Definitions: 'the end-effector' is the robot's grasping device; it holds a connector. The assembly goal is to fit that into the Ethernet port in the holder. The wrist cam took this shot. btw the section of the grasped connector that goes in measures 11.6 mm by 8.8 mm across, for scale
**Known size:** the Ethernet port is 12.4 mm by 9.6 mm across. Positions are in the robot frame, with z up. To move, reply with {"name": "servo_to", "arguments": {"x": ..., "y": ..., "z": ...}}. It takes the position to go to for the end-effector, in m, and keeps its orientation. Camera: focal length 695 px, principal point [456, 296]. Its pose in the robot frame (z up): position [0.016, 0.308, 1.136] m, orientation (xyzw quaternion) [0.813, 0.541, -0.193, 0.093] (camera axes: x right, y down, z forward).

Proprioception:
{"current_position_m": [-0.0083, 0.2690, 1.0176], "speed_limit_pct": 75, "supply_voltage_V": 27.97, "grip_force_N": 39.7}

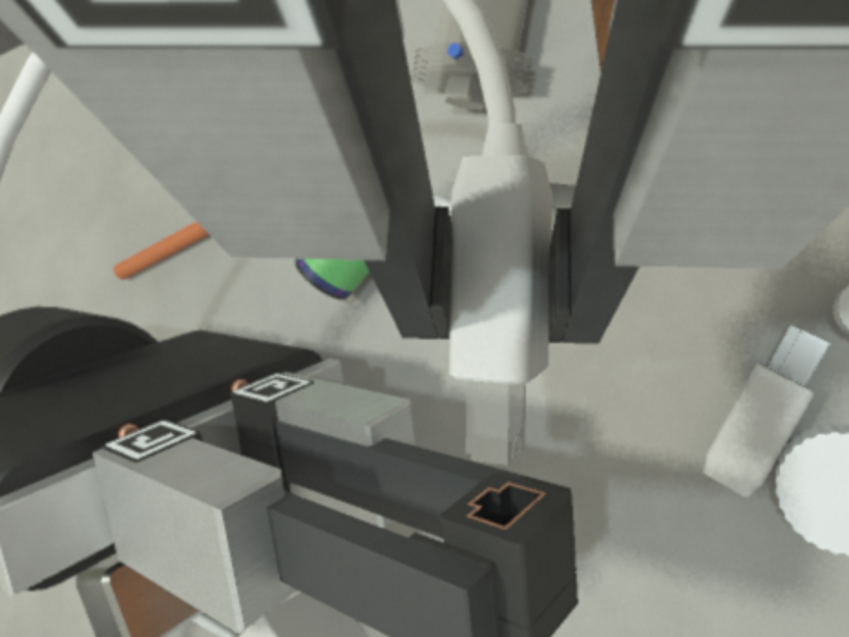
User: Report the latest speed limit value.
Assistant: 75%
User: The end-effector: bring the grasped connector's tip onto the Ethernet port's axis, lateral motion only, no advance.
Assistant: {"name": "servo_to", "arguments": {"x": -0.0074, "y": 0.2700, "z": 1.0188}}
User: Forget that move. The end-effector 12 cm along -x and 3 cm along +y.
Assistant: {"name": "servo_to", "arguments": {"x": -0.1283, "y": 0.2990, "z": 1.0176}}
